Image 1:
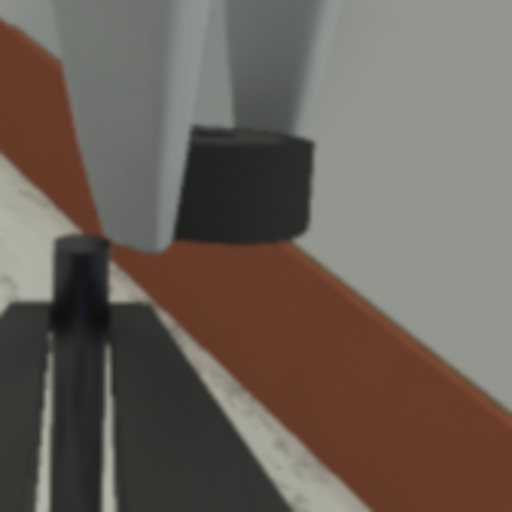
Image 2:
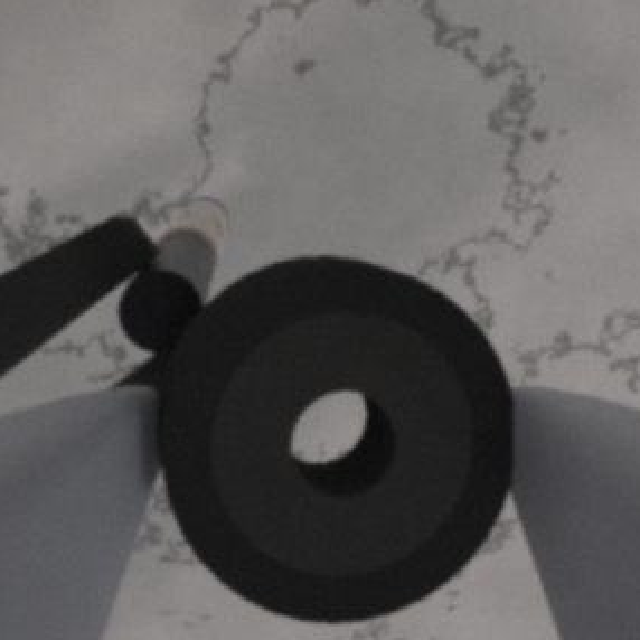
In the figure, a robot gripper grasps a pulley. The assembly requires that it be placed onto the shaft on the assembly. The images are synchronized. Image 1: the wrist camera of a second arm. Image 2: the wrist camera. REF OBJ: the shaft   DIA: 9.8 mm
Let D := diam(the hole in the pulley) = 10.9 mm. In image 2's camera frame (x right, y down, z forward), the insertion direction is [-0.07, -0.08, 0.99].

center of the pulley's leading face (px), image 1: [199, 221]
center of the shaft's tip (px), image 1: [81, 242]
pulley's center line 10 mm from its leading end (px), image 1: [203, 164]
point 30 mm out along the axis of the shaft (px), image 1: [85, 65]
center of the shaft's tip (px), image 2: [160, 311]
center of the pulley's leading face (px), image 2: [319, 415]
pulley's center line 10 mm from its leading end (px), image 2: [335, 433]
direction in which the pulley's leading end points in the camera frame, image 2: [-0.18, -0.03, 0.98]
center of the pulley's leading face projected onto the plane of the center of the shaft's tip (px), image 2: [318, 411]
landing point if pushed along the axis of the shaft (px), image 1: [199, 232]
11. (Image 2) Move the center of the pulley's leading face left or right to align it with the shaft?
left
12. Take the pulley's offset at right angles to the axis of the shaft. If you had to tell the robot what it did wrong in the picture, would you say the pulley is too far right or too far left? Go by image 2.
I'd say it's too far right.
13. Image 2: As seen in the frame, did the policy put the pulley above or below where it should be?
Below
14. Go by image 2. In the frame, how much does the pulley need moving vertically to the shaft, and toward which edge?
12.0 mm, toward the top edge
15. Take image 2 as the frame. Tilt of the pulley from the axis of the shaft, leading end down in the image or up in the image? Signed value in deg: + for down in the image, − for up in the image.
+2
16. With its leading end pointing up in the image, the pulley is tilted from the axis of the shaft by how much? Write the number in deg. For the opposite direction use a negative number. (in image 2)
-2
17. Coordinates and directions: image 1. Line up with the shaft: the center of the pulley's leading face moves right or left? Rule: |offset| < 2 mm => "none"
left
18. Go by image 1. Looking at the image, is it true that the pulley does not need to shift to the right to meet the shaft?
Yes
